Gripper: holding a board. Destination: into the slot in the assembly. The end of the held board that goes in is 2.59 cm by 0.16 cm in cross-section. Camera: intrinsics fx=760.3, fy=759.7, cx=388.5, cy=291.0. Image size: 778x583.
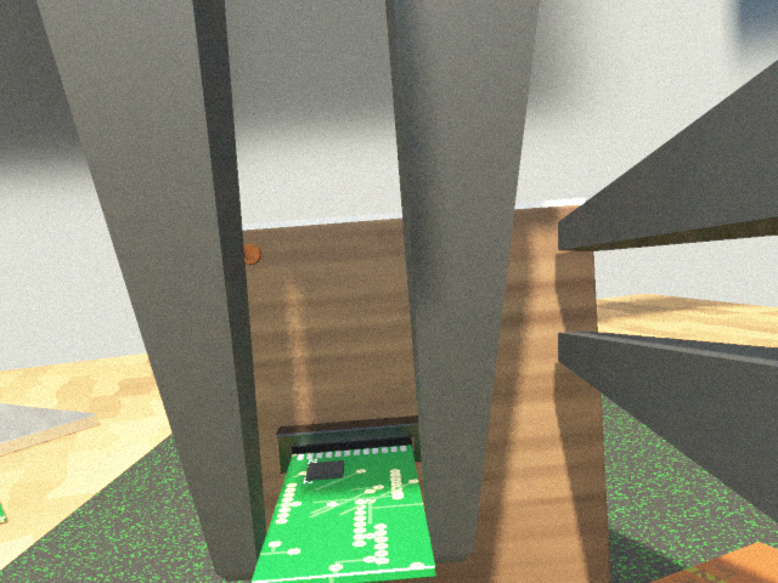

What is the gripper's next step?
It's lined up and straight, so guide it straight in.
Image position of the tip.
(352, 453)
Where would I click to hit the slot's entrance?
(351, 448)
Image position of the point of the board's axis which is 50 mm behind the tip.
(345, 553)
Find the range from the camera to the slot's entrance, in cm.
17.2 cm
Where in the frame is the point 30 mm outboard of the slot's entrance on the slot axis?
(348, 497)
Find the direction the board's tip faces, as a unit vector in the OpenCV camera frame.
[-0.03, -0.09, 1.00]
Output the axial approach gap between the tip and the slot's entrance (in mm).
3.2 mm
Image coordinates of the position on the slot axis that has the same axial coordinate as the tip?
(351, 453)
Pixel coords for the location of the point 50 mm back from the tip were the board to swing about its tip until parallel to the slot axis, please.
(345, 553)
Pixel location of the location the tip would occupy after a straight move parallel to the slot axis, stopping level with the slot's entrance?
(352, 448)
